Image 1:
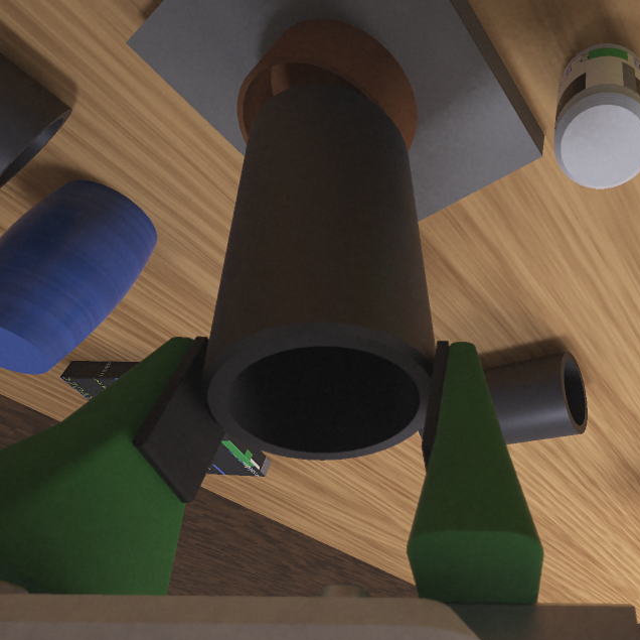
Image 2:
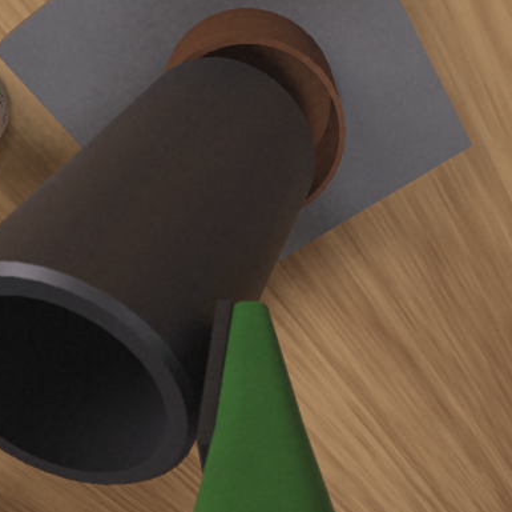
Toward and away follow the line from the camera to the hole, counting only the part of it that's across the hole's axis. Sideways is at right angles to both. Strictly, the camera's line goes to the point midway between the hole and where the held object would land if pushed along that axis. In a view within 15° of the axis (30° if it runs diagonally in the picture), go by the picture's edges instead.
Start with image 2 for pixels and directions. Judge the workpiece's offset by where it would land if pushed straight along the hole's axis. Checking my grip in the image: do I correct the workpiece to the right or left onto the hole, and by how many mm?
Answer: Right, 6 mm
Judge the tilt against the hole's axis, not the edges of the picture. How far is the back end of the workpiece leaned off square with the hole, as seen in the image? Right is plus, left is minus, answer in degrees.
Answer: -16°
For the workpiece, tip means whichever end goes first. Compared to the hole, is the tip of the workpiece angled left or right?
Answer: Right.
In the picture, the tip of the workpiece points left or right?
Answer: right
